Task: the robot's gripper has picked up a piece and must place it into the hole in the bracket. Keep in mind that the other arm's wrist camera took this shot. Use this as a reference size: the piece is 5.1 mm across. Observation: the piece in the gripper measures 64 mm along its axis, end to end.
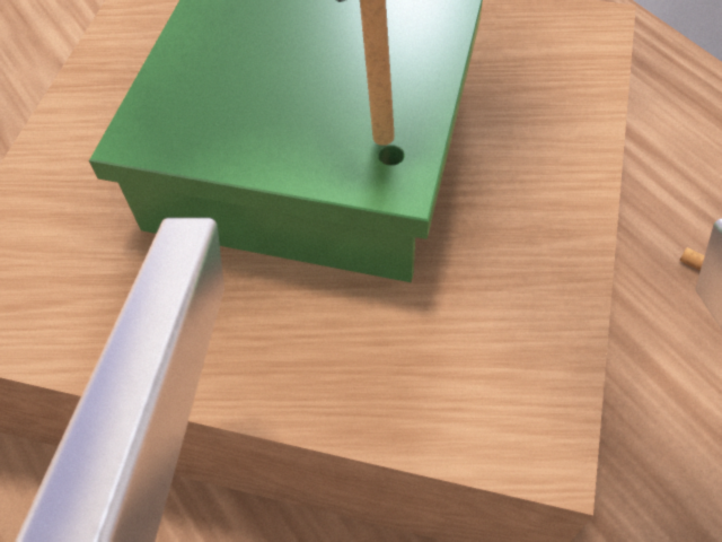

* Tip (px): (383, 138)
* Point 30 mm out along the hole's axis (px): (391, 55)
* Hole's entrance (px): (391, 155)
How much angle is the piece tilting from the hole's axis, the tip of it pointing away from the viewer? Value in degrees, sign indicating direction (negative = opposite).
-1
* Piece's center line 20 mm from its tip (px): (378, 73)
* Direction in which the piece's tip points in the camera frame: [0.08, 0.54, 0.84]
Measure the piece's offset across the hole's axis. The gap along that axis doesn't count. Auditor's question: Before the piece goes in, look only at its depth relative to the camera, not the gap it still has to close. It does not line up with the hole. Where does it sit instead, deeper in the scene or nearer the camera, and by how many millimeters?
Deeper in the scene, 3.8 mm
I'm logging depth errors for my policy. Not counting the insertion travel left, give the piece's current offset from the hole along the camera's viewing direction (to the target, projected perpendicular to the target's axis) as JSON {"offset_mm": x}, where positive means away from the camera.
{"offset_mm": 3.8}
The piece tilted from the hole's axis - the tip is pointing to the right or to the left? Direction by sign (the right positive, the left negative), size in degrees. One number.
3
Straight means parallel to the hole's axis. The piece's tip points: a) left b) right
b
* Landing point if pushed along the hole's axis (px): (383, 143)
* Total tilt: 3°
